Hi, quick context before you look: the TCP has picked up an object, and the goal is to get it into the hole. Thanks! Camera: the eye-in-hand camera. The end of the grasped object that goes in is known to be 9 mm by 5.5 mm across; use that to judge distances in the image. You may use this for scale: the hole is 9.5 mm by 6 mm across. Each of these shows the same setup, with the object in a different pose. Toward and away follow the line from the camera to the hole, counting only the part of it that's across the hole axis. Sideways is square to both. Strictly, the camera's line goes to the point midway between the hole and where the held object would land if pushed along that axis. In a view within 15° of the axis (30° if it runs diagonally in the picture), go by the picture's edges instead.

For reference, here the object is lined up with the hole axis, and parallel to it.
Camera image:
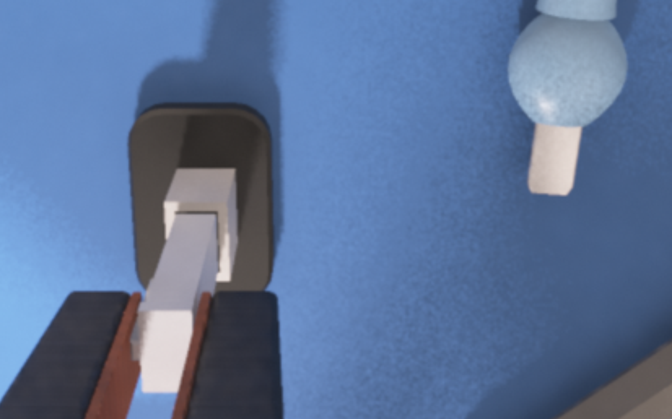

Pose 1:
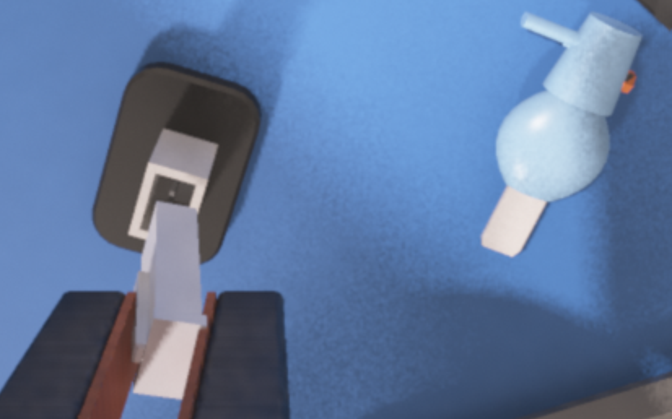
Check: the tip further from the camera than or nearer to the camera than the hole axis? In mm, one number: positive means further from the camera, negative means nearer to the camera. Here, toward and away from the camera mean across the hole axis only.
0
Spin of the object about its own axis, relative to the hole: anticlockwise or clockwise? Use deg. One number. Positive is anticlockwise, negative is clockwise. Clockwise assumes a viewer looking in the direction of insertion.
+1
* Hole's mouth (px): [167, 207]
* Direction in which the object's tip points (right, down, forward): [-0.15, -0.39, 0.91]

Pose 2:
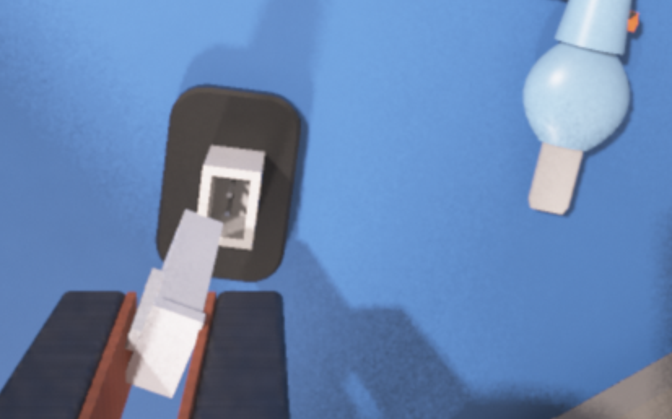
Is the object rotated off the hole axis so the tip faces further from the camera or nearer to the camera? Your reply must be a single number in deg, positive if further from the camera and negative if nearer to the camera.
-7
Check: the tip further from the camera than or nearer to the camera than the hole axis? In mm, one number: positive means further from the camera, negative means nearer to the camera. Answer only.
+2
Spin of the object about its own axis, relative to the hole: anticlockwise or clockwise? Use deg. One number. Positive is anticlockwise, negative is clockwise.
-14
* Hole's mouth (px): [227, 207]
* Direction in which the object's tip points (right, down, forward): [0.00, -0.29, 0.96]

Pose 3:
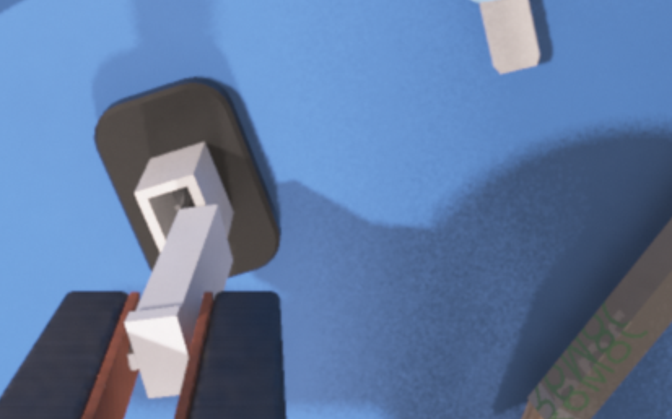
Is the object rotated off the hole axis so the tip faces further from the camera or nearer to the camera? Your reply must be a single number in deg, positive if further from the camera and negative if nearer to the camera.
-4
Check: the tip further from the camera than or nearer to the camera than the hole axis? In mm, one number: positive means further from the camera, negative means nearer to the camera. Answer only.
0
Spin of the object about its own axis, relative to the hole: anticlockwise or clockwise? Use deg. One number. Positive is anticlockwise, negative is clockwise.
-8
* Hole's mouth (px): [179, 221]
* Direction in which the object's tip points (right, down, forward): [0.07, -0.36, 0.93]

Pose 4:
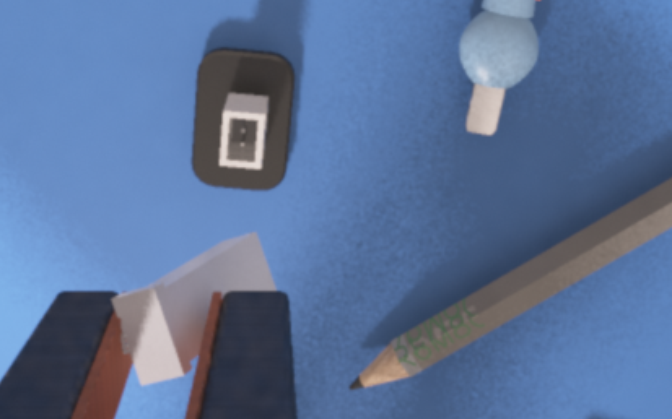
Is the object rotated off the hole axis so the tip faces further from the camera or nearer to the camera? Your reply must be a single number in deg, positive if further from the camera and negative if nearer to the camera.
+5
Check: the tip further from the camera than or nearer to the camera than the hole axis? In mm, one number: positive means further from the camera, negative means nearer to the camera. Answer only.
-9
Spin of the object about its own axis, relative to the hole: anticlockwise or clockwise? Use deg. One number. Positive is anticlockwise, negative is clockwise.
+28
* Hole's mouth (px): [242, 140]
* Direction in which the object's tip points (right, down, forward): [0.36, -0.11, 0.93]

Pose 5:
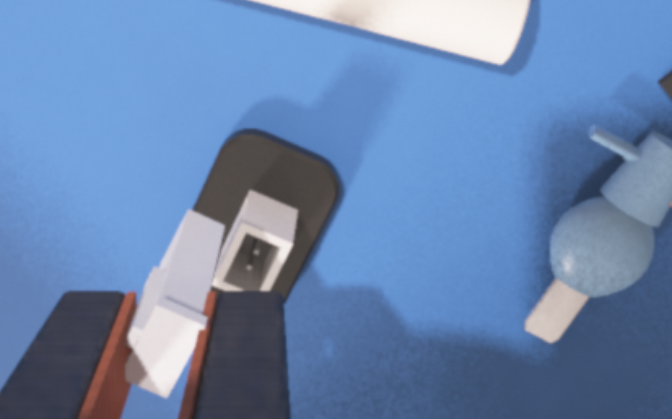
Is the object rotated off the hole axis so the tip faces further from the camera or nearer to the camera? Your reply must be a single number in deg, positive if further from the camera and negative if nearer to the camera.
+1
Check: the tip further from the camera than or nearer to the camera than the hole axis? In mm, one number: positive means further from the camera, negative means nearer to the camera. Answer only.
-9
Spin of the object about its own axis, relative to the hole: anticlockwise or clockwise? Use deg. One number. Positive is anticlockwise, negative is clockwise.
-2
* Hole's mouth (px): [251, 264]
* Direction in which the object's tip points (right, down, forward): [0.00, -0.29, 0.96]

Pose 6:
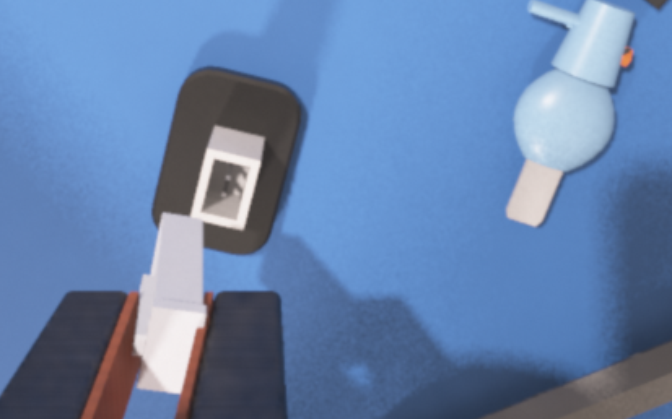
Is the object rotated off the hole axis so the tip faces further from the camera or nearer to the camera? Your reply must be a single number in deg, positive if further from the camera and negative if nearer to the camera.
0
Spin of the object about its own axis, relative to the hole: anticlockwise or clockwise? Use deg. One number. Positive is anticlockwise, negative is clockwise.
+2
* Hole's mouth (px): [225, 189]
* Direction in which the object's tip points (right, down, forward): [-0.12, -0.28, 0.95]

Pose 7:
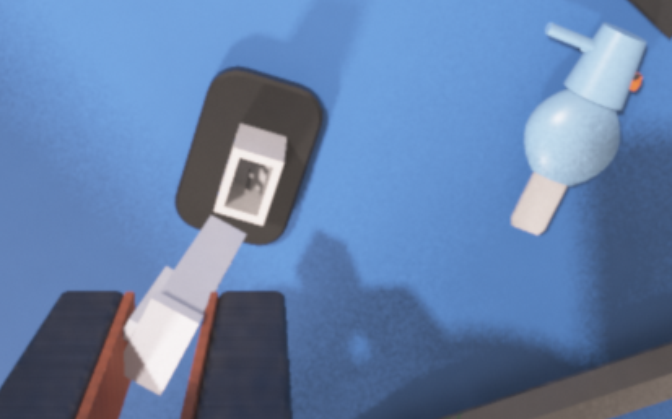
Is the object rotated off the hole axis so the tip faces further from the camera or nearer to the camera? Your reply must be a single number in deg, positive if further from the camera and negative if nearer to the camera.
+1
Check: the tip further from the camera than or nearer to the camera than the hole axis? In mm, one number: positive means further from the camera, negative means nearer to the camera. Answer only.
-3
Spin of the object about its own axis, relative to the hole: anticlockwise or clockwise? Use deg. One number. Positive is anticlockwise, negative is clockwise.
-9
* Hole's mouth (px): [248, 187]
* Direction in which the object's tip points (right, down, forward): [0.14, -0.23, 0.96]
